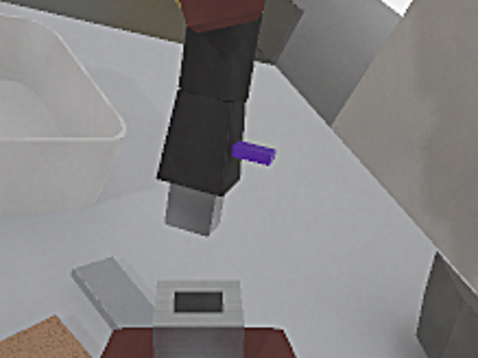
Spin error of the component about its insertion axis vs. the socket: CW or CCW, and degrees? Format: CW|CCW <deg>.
CW 21

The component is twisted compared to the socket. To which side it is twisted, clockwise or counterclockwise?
Clockwise

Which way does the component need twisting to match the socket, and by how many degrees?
Counterclockwise, 21°

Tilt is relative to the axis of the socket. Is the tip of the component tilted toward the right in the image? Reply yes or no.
no

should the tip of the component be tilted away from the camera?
yes

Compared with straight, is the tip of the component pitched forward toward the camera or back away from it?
The tip is pitched forward toward the camera.

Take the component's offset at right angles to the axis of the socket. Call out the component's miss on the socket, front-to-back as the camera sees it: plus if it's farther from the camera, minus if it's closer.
-1.2 mm

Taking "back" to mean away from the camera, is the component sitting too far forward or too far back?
too far forward

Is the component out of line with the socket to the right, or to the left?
left
